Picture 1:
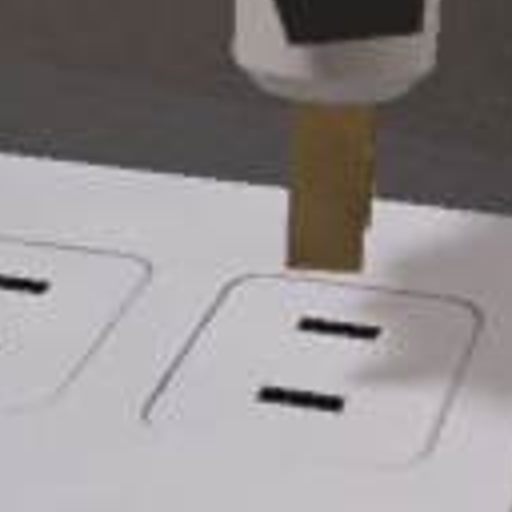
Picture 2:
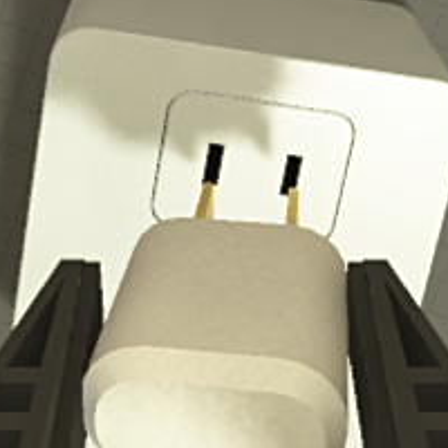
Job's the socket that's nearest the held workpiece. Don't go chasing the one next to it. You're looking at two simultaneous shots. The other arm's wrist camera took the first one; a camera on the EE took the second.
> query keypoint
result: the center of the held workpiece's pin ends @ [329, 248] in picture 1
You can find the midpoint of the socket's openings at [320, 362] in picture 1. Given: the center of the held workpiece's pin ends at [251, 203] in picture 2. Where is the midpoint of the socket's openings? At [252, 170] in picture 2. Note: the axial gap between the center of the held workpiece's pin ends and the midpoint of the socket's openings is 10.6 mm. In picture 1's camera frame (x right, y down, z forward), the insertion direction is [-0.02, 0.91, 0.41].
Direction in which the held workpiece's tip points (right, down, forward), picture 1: [-0.05, 0.96, 0.27]
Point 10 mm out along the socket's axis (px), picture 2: [256, 204]
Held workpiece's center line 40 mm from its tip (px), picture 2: [214, 401]
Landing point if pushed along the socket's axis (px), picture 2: [247, 167]
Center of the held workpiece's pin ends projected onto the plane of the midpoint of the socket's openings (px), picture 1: [327, 358]
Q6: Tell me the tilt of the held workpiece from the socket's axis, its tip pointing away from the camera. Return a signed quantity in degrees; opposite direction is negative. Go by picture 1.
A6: -9
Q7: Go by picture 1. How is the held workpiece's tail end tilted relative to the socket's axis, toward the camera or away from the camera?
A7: Away
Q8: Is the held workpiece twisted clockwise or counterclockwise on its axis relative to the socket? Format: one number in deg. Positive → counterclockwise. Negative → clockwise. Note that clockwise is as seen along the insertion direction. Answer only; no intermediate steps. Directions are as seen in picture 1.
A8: 10
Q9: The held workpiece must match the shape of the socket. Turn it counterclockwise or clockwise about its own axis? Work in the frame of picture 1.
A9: Clockwise
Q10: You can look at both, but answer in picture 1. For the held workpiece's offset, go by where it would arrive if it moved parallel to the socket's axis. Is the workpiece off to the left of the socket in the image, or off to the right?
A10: It's off to the right.
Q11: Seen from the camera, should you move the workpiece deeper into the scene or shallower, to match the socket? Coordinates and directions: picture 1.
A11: Shallower
